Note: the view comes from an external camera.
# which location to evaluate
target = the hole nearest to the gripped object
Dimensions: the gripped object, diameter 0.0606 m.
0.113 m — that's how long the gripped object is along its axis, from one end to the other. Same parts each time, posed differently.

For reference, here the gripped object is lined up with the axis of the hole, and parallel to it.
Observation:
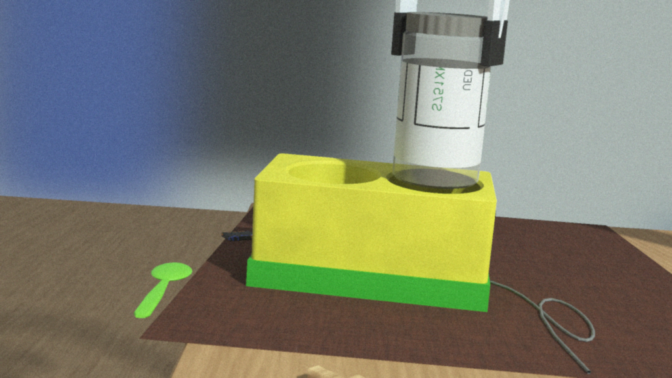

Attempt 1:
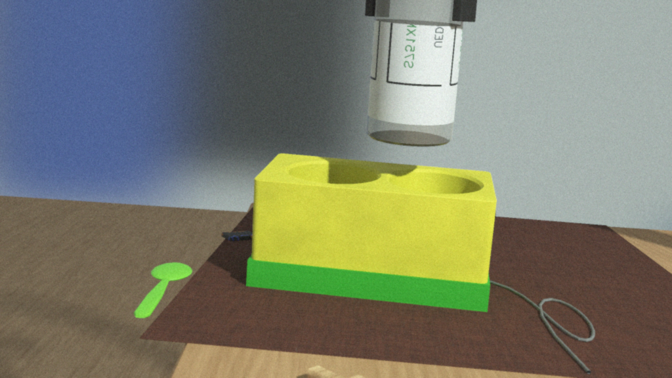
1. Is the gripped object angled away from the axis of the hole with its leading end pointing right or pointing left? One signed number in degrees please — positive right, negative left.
0
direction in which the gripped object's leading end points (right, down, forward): [-0.06, 0.96, 0.26]

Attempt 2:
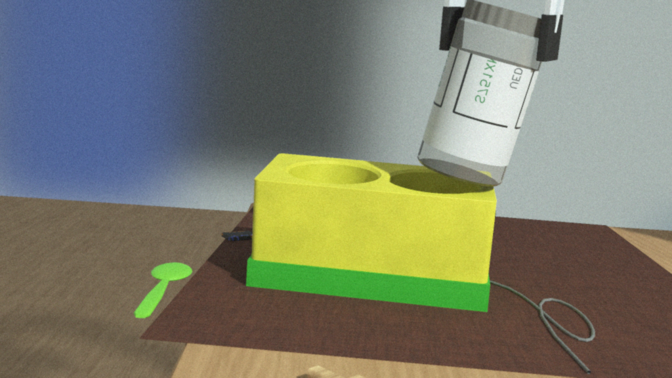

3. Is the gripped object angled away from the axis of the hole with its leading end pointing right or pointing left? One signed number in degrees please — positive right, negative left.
-12
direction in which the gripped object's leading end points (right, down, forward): [-0.26, 0.93, 0.25]

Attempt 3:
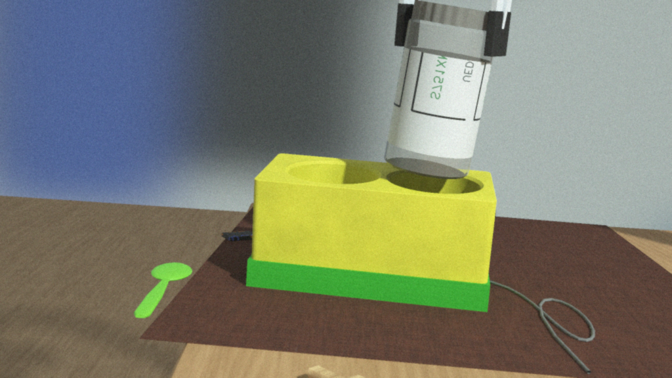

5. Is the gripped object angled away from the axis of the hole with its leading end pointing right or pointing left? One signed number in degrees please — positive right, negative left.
-6
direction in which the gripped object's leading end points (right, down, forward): [-0.16, 0.96, 0.24]

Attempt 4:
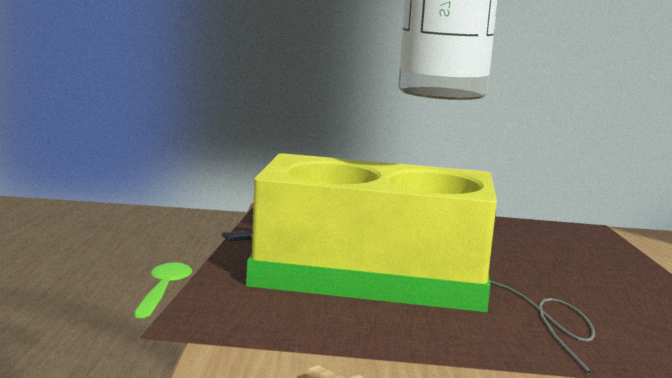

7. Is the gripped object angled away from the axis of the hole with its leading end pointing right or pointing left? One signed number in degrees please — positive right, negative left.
0
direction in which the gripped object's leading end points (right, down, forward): [-0.05, 0.96, 0.26]

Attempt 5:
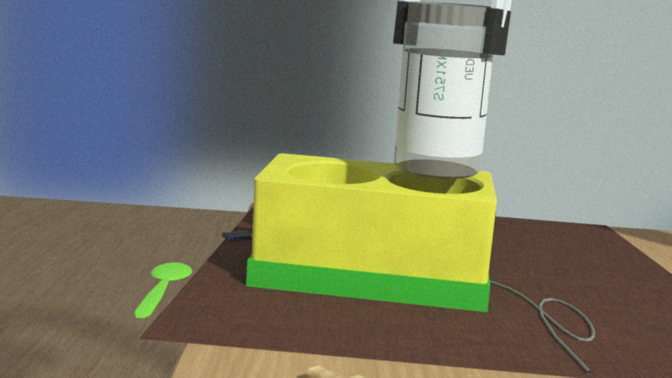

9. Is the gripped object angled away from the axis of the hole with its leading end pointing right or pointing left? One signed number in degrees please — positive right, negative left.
0
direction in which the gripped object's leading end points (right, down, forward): [-0.06, 0.96, 0.26]

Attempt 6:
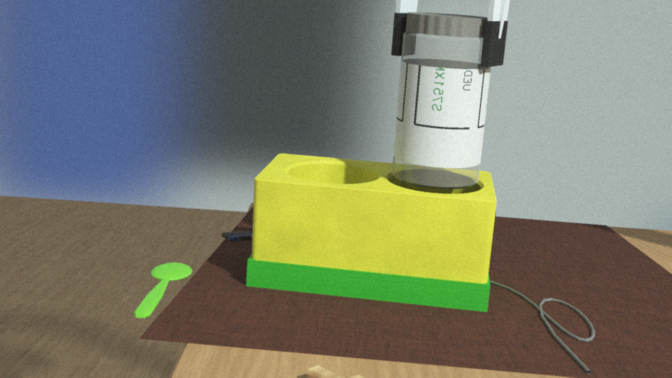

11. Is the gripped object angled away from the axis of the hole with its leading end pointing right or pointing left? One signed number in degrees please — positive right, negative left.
0
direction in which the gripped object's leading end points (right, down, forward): [-0.06, 0.97, 0.25]

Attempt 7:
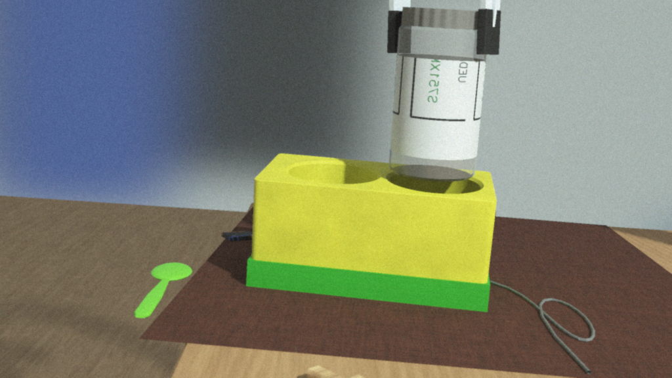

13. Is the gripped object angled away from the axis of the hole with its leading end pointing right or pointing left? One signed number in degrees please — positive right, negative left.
0
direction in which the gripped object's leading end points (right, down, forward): [-0.06, 0.97, 0.22]
